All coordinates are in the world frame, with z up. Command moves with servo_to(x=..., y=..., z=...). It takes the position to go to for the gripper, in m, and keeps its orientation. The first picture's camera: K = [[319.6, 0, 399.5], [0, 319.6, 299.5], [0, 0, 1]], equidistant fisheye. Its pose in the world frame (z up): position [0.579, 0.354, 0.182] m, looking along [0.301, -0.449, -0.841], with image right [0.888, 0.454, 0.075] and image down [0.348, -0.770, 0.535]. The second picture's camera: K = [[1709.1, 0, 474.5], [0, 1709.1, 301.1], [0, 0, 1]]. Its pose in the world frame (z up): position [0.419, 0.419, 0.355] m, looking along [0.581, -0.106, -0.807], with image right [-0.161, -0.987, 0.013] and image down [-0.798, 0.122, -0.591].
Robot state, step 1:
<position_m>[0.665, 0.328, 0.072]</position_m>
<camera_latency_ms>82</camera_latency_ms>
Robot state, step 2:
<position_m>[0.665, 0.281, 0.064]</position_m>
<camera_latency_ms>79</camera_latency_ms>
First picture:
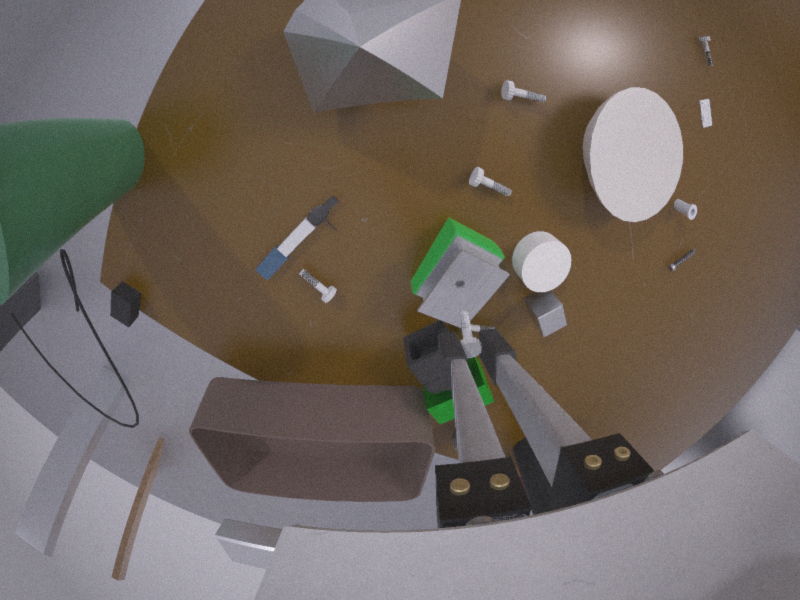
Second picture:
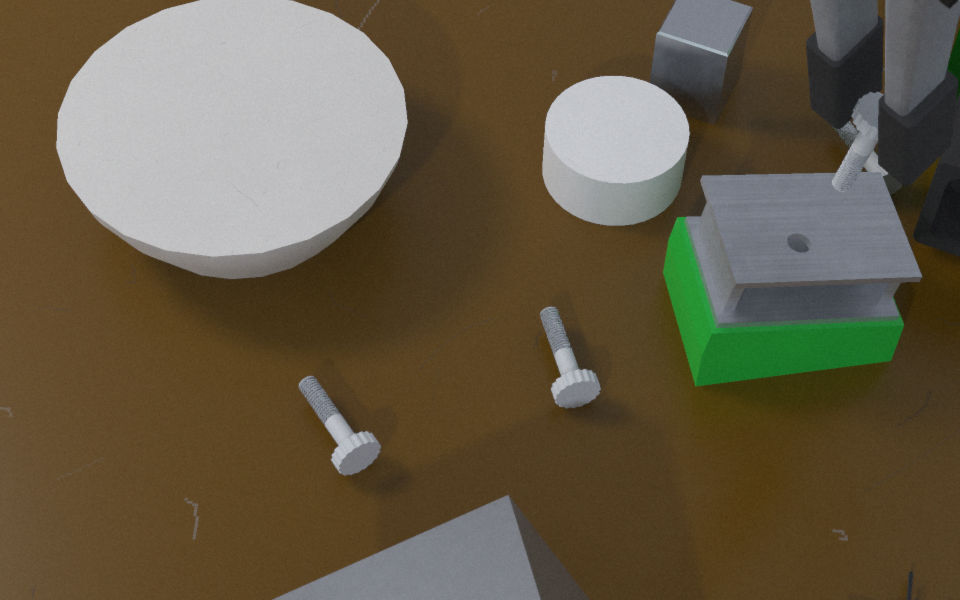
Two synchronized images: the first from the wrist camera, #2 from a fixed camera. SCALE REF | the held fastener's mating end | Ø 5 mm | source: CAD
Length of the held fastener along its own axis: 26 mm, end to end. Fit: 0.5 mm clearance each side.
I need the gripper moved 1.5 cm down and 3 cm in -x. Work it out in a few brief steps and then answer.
Now at [0.665, 0.281, 0.064]
Move by [-0.030, 0.000, -0.015]
x: 0.665 - 0.030 = 0.635
y: 0.281 + 0.000 = 0.281
z: 0.064 - 0.015 = 0.049
Final answer: servo_to(x=0.635, y=0.281, z=0.049)
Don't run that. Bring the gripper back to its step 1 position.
servo_to(x=0.665, y=0.328, z=0.072)
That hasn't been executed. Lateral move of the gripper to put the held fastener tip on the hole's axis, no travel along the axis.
servo_to(x=0.661, y=0.287, z=0.065)
